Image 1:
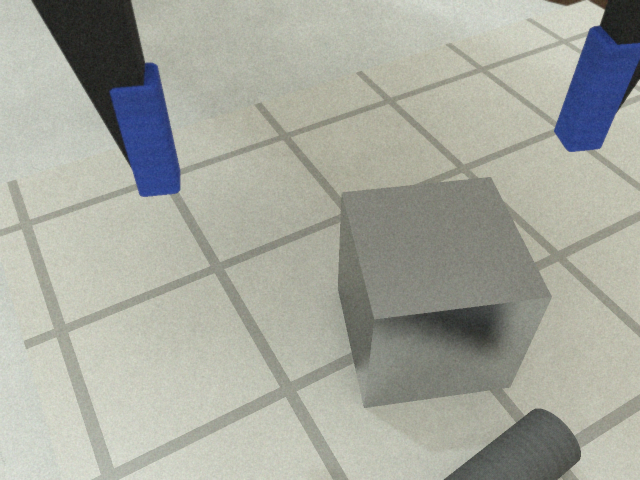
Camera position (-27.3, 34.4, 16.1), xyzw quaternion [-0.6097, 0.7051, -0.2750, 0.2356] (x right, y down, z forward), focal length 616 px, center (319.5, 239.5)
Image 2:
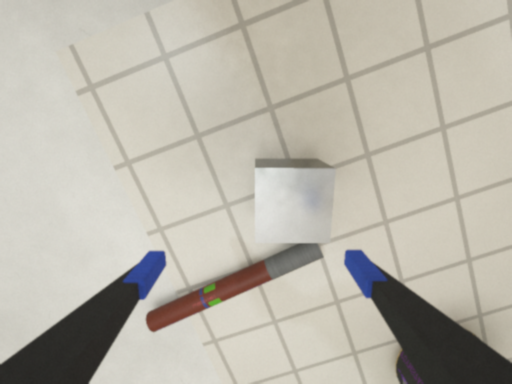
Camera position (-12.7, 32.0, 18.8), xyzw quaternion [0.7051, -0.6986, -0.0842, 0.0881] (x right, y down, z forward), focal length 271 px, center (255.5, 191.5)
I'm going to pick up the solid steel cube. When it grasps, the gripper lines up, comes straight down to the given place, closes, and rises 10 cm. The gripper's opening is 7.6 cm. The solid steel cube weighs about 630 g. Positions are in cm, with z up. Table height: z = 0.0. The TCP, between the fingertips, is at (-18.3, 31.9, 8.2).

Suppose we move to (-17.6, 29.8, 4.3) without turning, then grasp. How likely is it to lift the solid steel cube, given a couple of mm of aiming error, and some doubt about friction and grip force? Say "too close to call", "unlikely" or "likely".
too close to call
